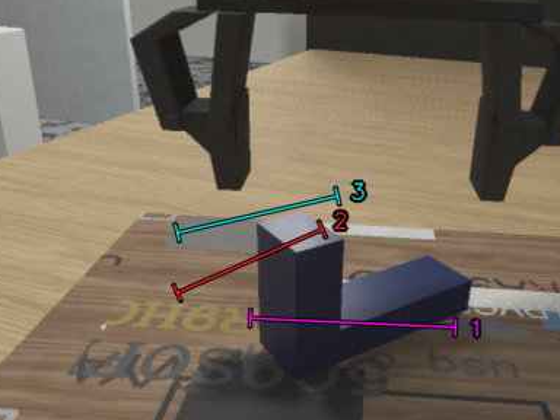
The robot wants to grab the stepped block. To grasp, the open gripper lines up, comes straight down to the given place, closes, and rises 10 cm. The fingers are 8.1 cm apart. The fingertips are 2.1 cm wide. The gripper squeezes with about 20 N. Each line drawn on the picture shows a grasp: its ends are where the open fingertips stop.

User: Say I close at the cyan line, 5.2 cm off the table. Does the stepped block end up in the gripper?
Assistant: No
